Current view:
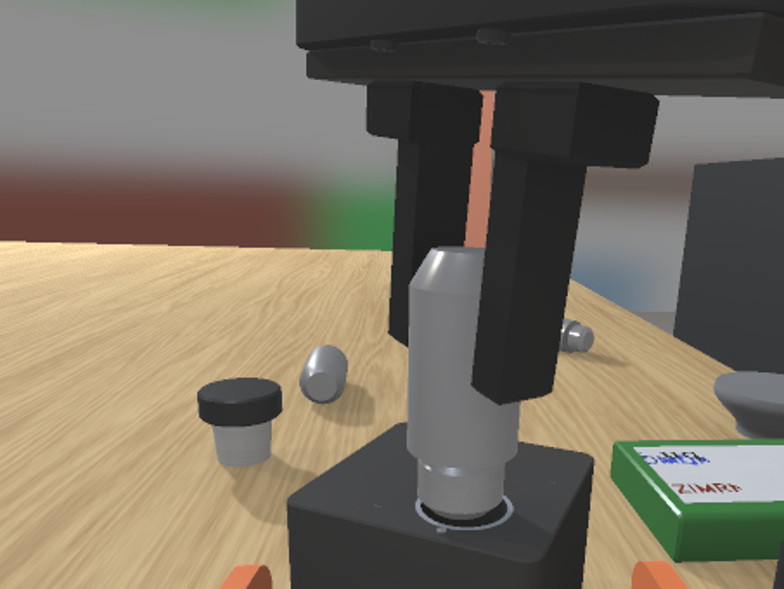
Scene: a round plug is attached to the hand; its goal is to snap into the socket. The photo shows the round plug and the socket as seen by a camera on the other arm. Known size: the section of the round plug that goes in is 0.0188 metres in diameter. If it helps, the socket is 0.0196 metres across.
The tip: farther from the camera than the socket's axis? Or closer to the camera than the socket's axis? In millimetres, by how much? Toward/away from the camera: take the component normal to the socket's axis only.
Closer, 2.5 mm
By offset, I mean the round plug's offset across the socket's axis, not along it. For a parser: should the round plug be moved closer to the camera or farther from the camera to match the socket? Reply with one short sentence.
It should be moved farther from the camera.
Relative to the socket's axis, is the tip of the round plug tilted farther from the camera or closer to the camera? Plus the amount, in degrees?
0°
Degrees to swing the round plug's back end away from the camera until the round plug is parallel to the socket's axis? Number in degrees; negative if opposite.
0
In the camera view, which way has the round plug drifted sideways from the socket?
To the left
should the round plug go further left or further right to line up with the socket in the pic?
further right
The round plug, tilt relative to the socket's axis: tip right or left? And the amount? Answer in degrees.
0°
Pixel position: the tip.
[459, 505]
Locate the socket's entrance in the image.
[464, 505]
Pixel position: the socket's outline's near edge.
[463, 527]
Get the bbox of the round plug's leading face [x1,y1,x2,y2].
[430, 492, 489, 519]
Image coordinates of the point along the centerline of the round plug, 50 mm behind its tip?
[469, 277]
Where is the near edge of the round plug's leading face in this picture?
[459, 519]
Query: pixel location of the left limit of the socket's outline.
[420, 504]
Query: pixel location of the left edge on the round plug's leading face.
[430, 504]
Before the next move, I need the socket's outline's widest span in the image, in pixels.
87 px
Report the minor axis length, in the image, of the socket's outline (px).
41 px
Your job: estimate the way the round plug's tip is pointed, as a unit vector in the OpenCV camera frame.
[-0.04, 0.96, 0.28]
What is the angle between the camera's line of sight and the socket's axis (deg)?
63°
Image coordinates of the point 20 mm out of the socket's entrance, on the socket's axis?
[467, 422]
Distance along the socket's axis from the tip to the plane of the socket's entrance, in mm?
1.3 mm
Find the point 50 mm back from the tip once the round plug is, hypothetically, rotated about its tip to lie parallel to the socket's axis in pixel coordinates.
[467, 277]
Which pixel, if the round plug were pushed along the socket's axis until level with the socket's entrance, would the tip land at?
[459, 510]
